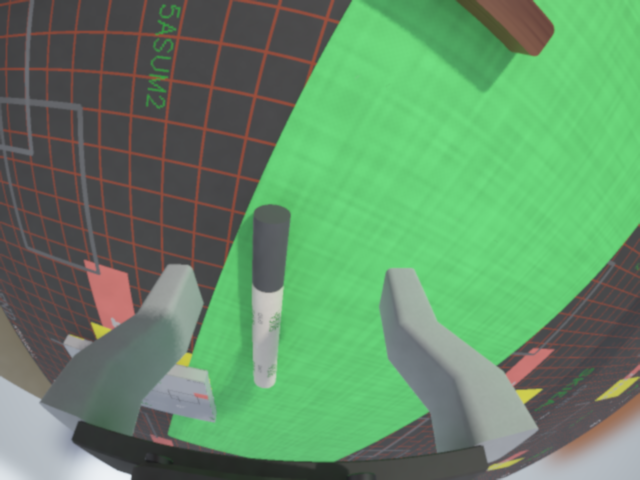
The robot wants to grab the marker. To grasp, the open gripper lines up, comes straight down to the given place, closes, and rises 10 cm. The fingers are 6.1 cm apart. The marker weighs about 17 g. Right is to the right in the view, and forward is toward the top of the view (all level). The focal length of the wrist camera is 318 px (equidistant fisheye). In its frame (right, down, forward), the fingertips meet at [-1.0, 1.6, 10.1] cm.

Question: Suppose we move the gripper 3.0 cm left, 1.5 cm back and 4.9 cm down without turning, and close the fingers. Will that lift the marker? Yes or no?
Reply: Yes
